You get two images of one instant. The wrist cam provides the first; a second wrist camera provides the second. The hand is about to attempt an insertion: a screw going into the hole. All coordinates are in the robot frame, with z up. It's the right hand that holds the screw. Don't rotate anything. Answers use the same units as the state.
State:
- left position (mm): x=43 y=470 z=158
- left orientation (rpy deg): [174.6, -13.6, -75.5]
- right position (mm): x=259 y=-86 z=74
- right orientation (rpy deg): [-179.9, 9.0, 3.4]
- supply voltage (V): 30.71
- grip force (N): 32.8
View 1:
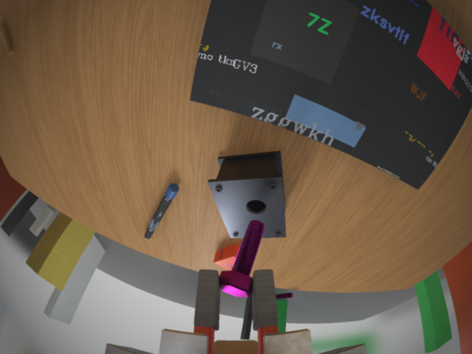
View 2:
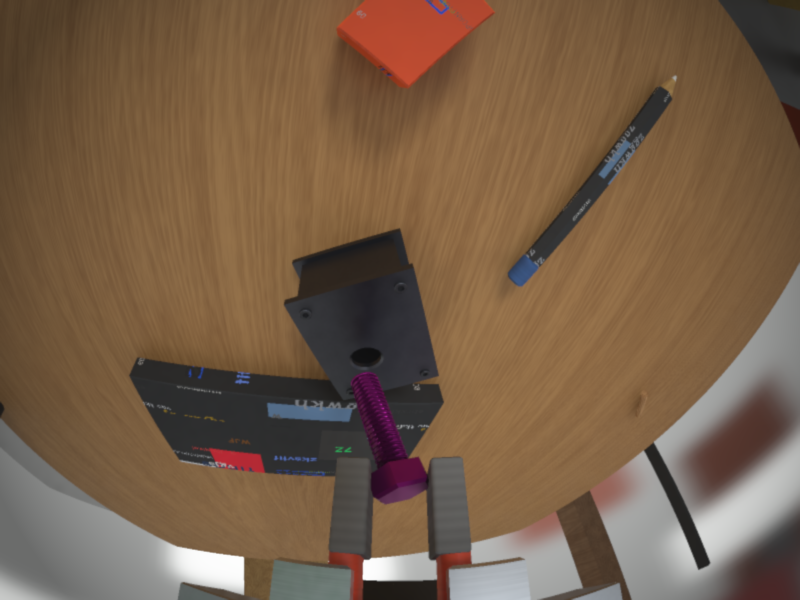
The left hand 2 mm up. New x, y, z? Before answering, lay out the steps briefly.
Now at x=43 y=470 z=158
Move by x=0 y=0 z=2
x: 43 + 0 = 43
y: 470 + 0 = 470
z: 158 + 2 = 160
So: x=43 y=470 z=160

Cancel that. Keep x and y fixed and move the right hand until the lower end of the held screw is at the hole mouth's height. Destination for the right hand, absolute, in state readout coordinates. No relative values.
x=259 y=-86 z=62
